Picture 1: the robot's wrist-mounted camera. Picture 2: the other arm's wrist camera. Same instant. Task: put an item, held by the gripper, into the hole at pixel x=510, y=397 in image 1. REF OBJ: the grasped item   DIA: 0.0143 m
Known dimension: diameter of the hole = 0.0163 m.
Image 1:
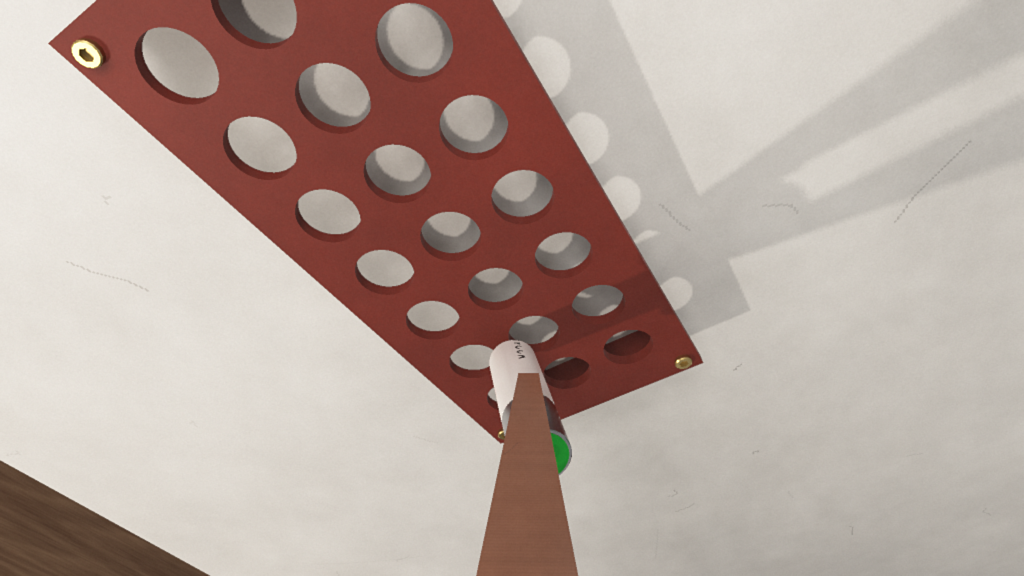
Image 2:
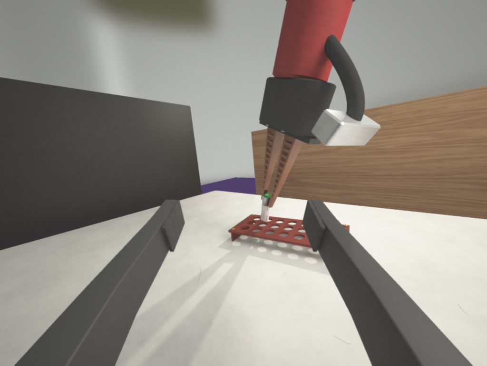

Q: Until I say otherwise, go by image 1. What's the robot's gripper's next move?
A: Swing the item's rear end 5.8° left and 22.1° away from the camera, pivoting on its tip. Move the item 1 mm left and 28 mm away from the camera. Then guide it straight in.
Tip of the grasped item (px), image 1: (512, 360)
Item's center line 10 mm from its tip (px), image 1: (517, 375)
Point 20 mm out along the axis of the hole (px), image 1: (513, 447)
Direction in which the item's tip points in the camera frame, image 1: [-0.14, -0.32, 0.94]
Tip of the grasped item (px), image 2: (264, 218)
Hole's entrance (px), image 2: (256, 218)
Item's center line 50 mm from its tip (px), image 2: (266, 195)
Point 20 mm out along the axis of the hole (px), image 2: (256, 208)
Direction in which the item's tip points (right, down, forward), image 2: [-0.01, 0.85, 0.52]
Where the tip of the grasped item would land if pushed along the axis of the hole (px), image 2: (264, 222)
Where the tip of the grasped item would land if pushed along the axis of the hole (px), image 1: (511, 342)
